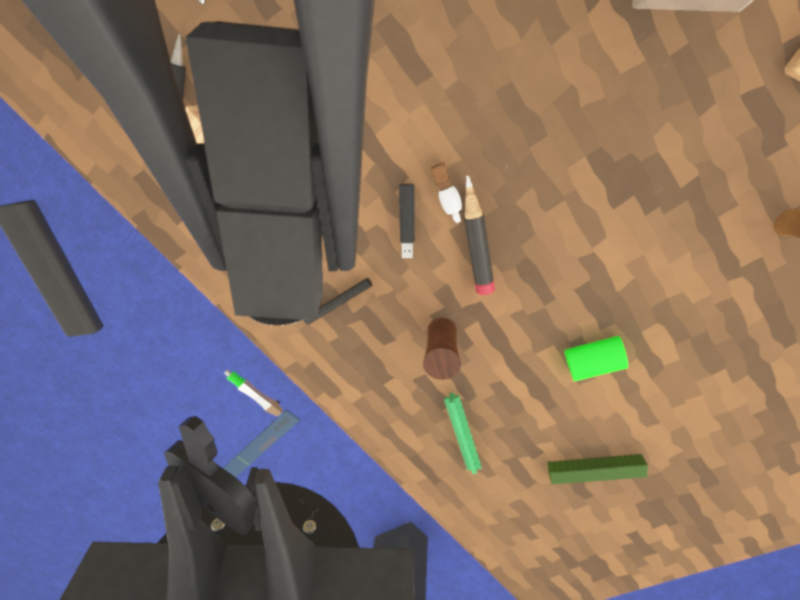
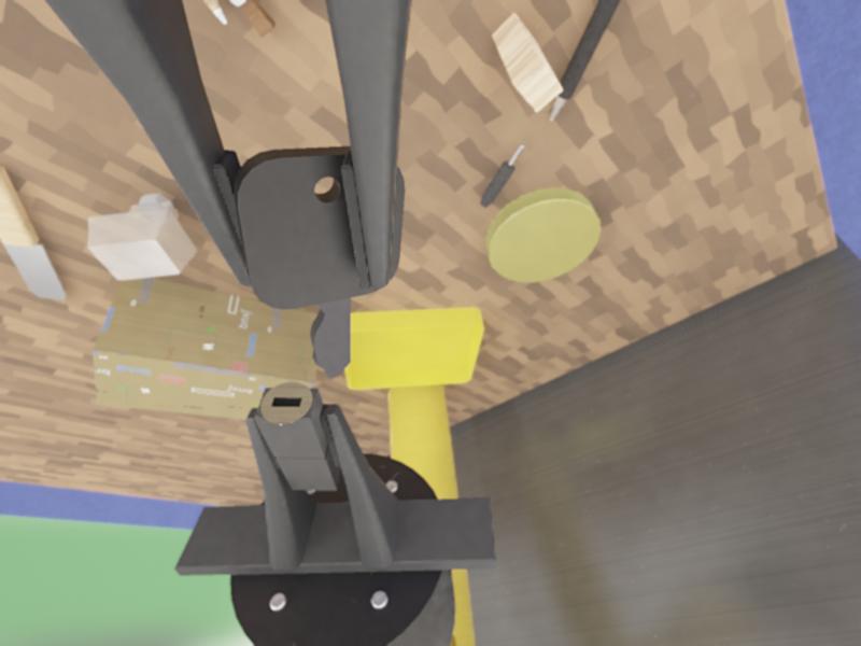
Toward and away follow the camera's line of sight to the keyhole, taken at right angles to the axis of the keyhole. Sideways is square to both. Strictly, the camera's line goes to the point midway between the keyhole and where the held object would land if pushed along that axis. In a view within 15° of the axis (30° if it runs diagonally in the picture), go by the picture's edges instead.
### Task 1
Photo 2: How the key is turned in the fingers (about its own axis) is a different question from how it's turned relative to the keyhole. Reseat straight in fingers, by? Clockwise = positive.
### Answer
+29°
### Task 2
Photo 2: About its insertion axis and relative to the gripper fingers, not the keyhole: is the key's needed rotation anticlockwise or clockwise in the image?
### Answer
clockwise
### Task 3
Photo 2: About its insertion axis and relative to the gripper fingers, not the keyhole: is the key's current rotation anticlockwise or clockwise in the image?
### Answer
anticlockwise
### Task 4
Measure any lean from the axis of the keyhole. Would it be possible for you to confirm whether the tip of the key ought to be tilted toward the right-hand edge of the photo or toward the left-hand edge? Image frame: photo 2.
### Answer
It ought to be tilted toward the right-hand edge.
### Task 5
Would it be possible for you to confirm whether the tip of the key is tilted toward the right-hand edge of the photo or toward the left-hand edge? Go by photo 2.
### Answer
It is tilted toward the left-hand edge.
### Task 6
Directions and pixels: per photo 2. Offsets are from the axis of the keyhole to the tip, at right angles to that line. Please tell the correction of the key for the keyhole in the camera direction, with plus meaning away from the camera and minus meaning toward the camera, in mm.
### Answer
+16.4 mm
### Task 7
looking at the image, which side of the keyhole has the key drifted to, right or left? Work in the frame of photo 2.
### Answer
right
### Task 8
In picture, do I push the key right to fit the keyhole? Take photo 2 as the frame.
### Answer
No
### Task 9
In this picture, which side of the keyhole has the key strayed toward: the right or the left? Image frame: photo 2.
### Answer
It has strayed toward the right.
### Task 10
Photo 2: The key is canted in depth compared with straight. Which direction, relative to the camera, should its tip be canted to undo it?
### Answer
Away from the camera
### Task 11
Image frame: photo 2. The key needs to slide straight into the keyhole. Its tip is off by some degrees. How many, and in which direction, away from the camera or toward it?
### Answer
4 degrees, toward the camera.
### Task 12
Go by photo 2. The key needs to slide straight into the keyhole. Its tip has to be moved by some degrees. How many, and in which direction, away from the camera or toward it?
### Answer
4 degrees, away from the camera.
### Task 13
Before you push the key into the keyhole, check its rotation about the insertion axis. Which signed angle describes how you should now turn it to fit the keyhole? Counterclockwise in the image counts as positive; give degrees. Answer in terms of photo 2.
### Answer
-28°
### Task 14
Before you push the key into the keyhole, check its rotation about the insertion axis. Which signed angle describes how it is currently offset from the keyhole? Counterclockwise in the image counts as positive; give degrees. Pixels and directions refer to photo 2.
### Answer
+28°
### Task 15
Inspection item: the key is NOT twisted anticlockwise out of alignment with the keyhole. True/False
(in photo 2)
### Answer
False
